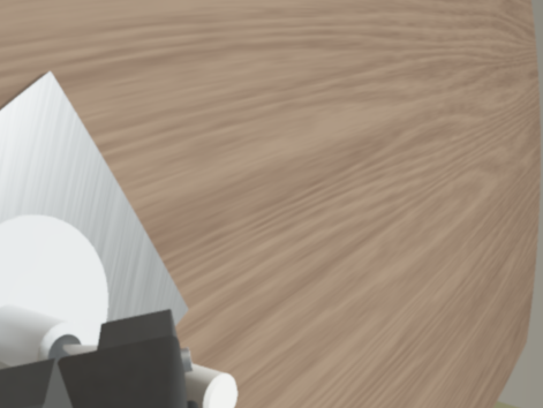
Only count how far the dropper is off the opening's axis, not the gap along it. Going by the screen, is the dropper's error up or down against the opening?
The error is up on the screen.
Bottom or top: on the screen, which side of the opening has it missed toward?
top
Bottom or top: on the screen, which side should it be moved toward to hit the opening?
bottom
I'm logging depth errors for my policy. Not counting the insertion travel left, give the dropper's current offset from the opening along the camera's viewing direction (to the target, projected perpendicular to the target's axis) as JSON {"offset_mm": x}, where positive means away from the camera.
{"offset_mm": -1.5}
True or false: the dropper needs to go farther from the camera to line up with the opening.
True
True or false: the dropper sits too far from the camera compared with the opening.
False
